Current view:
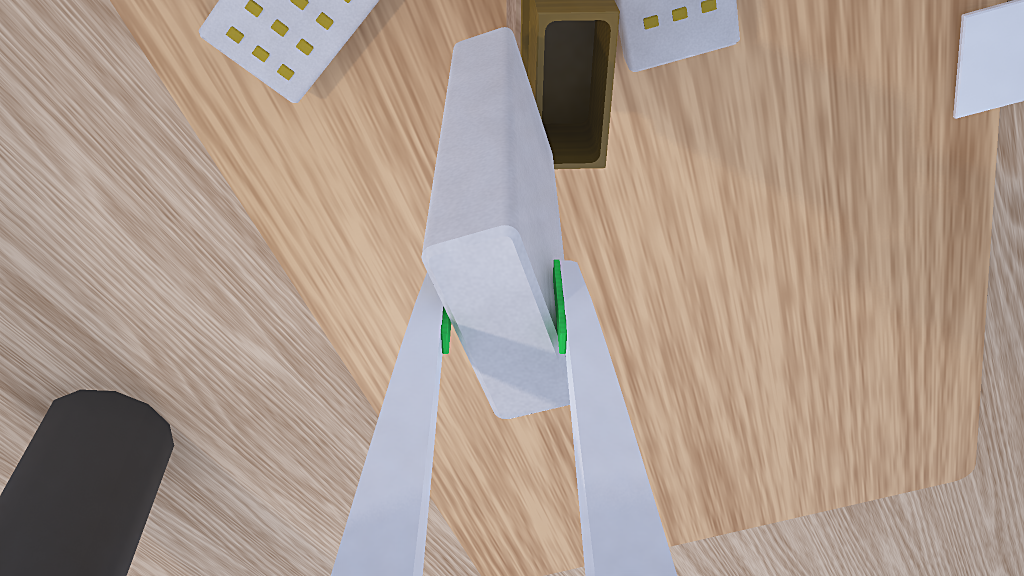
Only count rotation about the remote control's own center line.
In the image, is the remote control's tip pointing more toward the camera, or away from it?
away

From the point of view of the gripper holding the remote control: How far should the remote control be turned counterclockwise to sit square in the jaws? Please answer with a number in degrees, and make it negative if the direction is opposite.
-18.3

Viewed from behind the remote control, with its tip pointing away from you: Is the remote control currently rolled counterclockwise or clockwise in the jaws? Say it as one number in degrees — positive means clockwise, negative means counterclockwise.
-18.3
